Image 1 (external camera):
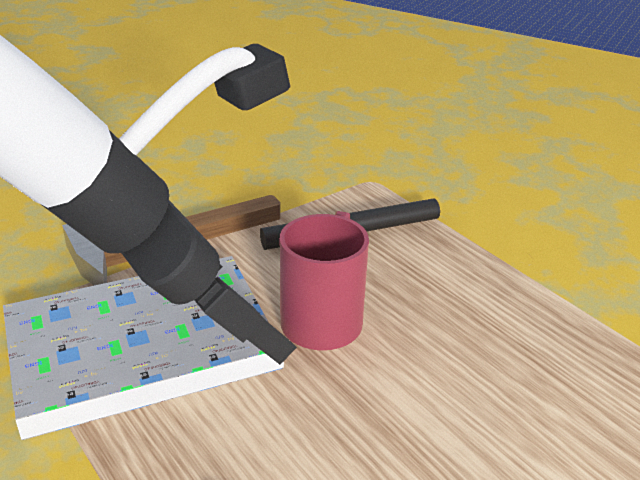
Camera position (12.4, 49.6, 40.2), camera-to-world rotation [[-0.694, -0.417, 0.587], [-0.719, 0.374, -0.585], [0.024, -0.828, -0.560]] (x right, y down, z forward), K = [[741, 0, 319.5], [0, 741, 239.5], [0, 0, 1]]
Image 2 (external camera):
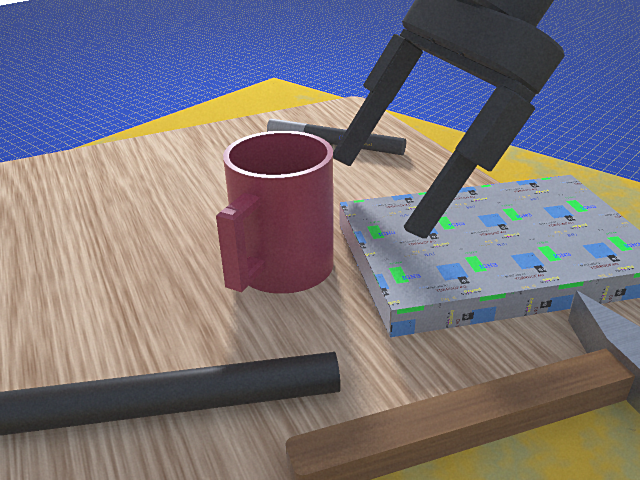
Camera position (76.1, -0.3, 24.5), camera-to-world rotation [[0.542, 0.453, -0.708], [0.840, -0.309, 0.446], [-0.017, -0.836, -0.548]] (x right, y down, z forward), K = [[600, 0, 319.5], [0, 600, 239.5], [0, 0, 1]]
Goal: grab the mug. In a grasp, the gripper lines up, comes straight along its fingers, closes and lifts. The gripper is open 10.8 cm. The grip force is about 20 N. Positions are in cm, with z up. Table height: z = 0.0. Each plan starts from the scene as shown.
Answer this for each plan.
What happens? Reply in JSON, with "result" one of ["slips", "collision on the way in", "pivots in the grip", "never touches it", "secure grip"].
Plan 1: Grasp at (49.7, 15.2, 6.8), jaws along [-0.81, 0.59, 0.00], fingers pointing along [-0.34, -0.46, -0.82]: {"result": "collision on the way in"}
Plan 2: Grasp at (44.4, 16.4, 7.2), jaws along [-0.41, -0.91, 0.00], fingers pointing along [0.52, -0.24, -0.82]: {"result": "secure grip"}
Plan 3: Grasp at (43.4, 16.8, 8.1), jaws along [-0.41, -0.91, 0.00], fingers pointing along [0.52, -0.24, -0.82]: {"result": "slips"}
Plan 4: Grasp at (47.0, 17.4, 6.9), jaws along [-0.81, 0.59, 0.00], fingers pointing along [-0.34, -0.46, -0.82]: {"result": "secure grip"}
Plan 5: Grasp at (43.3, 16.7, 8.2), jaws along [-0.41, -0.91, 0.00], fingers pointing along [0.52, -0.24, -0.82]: {"result": "slips"}
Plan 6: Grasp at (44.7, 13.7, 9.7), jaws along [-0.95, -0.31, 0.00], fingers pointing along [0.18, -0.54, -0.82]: {"result": "never touches it"}
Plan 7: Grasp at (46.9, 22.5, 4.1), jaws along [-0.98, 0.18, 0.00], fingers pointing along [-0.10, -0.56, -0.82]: {"result": "never touches it"}
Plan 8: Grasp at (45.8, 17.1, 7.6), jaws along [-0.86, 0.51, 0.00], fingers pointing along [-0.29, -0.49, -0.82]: {"result": "secure grip"}
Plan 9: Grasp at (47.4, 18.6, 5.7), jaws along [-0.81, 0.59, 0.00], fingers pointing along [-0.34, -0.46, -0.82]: {"result": "slips"}
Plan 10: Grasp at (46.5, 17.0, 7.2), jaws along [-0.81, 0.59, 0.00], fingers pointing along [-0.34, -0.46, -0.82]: {"result": "secure grip"}
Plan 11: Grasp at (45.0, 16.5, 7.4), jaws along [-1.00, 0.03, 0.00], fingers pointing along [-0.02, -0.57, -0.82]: {"result": "secure grip"}
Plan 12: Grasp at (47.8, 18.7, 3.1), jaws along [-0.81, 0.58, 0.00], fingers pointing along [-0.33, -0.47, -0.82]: {"result": "slips"}
